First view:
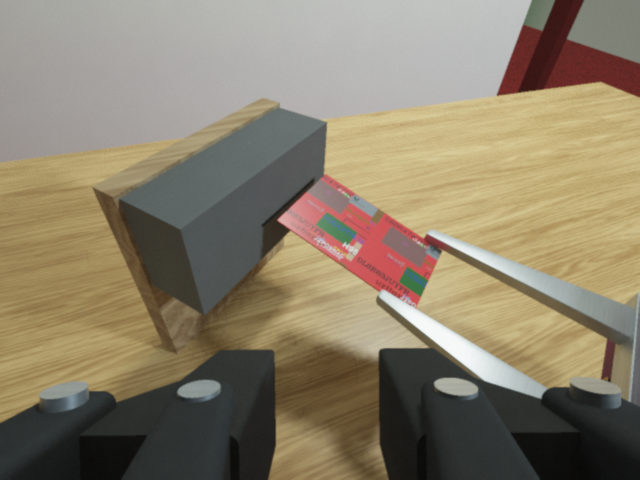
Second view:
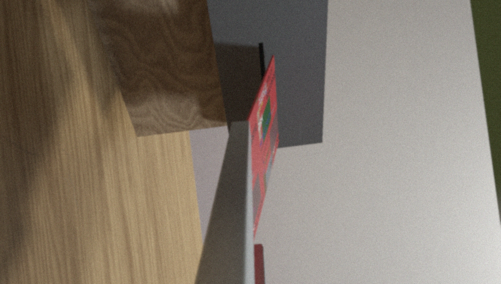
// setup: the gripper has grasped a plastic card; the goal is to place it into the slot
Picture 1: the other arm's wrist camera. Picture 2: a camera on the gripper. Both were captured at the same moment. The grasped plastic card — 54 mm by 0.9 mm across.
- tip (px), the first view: [303, 195]
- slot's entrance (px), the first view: [289, 201]
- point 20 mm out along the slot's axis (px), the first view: [318, 213]
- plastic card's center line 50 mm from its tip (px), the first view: [374, 243]
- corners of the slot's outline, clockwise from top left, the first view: [261, 225], [314, 178], [313, 181], [261, 228]
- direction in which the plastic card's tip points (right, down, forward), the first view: [-0.82, -0.56, 0.12]
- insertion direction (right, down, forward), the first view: [-0.86, -0.37, 0.34]
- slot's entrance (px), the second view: [264, 91]
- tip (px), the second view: [275, 101]
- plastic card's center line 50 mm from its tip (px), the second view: [257, 161]
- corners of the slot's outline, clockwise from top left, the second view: [258, 42], [263, 42], [269, 131], [265, 132]
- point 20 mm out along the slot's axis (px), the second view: [269, 109]
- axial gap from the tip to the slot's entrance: 0.7 cm
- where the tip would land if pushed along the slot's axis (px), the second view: [274, 95]
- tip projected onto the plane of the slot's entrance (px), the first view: [292, 191]

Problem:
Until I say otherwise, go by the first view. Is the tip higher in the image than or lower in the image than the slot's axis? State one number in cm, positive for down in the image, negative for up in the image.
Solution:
-0.6

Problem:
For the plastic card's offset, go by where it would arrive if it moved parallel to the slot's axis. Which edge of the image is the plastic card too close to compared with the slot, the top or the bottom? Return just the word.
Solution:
top

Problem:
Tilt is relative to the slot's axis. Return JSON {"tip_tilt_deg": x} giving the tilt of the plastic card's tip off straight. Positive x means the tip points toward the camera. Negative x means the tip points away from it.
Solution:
{"tip_tilt_deg": 12.3}

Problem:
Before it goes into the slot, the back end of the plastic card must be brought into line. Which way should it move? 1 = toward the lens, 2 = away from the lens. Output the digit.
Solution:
1

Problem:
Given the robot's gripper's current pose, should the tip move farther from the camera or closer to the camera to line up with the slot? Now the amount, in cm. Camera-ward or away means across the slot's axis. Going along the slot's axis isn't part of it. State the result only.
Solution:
farther, 0.1 cm

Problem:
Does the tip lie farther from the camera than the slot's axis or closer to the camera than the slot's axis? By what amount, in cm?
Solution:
closer, 0.1 cm

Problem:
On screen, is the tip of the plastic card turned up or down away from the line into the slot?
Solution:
up

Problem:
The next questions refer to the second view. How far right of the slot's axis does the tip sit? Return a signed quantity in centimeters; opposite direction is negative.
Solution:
0.5

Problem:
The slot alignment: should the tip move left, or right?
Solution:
left
